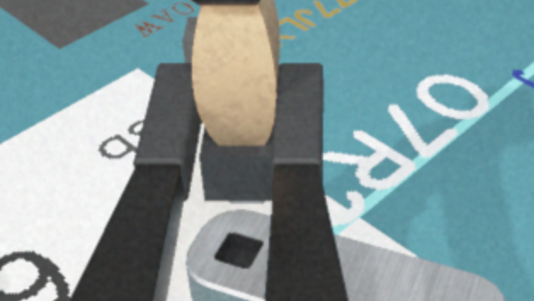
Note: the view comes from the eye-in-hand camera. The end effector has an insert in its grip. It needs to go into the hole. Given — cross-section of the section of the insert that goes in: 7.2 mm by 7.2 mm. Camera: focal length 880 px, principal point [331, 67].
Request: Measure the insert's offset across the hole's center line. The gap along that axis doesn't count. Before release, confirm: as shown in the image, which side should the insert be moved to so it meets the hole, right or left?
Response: Left
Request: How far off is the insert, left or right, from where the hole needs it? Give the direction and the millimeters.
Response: 2.8 mm right
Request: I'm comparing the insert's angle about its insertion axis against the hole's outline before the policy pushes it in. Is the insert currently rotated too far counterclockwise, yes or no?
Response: Yes.
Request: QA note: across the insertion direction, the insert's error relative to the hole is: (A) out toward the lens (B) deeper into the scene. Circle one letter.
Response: B
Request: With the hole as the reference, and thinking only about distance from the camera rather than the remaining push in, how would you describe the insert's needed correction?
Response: Closer to the camera
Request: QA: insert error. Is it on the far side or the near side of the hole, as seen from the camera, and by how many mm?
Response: Far side, 3.0 mm
